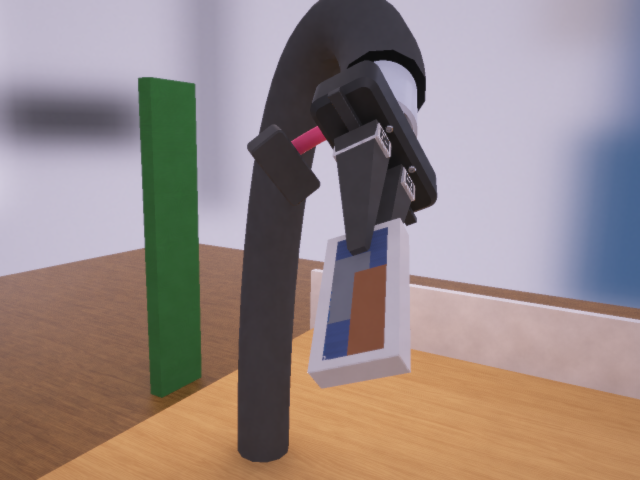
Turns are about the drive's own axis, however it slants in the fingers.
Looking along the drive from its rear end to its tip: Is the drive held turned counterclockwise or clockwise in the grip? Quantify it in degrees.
Counterclockwise, 4°

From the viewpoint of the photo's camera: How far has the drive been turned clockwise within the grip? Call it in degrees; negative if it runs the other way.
4
